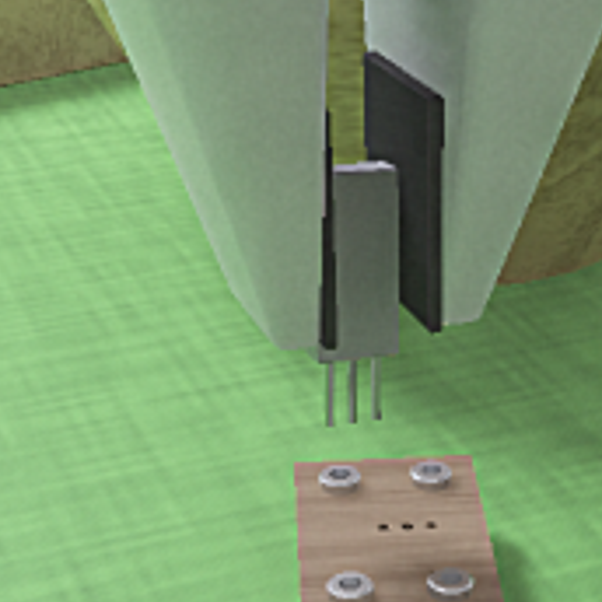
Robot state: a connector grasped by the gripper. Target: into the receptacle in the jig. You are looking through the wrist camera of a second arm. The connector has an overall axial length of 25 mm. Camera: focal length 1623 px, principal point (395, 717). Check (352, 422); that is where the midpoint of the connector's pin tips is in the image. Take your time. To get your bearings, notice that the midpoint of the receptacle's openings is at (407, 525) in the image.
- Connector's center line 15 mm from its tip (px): (351, 276)
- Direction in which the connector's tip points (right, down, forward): [0.00, 0.86, 0.50]
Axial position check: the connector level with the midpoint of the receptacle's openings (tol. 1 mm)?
No
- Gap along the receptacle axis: 11.2 mm
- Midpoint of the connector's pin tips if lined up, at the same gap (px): (407, 431)
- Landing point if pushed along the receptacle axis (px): (355, 516)
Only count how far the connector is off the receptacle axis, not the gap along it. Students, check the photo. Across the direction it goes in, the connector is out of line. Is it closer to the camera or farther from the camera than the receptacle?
Farther
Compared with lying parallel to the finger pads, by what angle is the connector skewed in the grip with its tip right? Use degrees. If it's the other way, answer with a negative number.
-3
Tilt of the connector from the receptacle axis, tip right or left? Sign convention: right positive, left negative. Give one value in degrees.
-1
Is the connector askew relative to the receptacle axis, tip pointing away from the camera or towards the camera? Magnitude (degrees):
8° towards
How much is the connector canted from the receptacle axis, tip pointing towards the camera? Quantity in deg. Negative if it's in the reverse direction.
+8
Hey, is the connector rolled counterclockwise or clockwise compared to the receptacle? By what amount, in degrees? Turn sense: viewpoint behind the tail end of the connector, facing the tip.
18° counterclockwise
